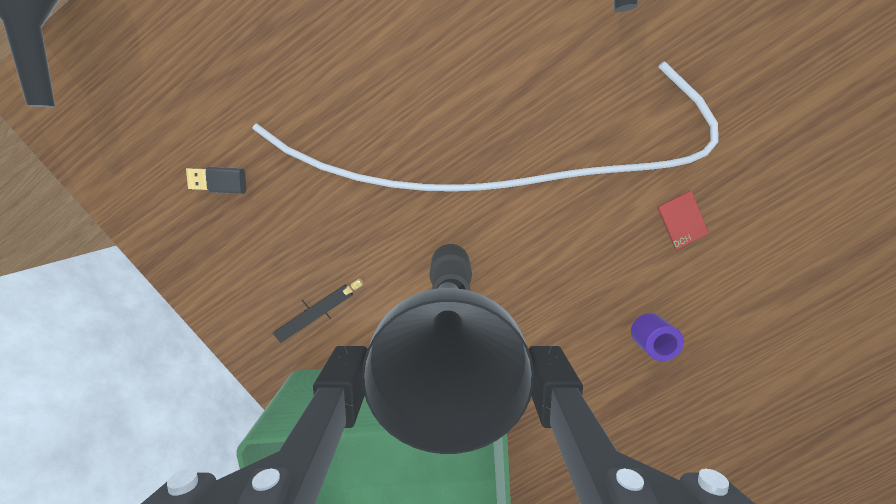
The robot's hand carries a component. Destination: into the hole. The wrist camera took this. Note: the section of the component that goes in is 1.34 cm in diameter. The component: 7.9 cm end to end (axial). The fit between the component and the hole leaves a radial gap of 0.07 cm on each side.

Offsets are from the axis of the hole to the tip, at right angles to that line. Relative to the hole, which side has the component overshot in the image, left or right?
Left

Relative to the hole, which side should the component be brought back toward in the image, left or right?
Right
